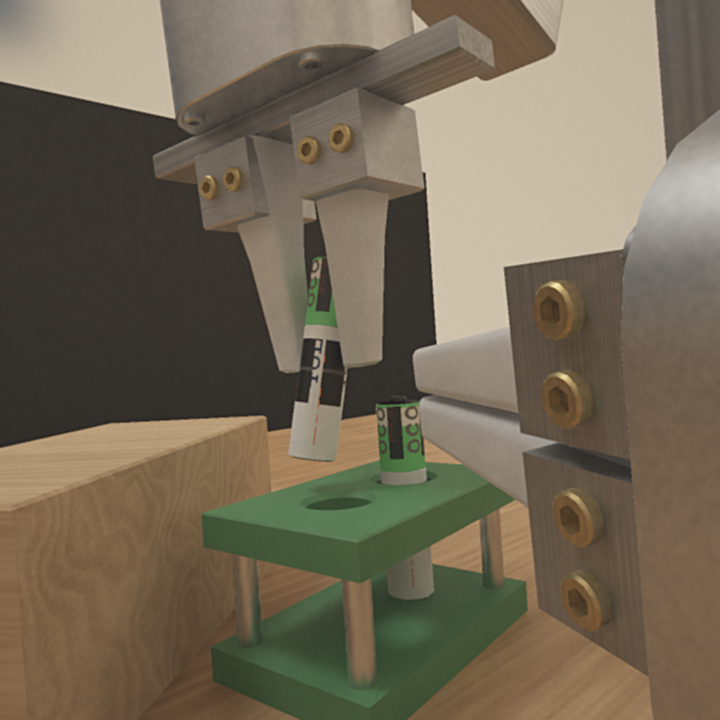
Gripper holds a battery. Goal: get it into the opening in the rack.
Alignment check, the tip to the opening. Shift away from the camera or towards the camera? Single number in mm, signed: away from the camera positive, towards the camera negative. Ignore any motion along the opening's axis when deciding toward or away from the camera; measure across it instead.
-11.4
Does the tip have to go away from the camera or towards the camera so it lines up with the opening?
towards
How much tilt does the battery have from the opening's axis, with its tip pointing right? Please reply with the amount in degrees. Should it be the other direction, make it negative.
-11
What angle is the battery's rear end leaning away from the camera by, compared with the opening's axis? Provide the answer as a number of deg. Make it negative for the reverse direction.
4
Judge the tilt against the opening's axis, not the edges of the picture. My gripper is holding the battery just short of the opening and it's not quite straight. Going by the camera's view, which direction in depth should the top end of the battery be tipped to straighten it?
Toward the camera
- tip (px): (312, 458)
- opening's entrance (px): (338, 500)
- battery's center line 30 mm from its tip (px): (329, 323)
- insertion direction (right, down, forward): [0.07, 1.00, 0.01]
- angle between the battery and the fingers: 15 deg
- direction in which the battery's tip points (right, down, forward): [-0.12, 0.99, -0.07]
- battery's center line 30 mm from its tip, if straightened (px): (302, 321)
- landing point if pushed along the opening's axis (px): (314, 489)
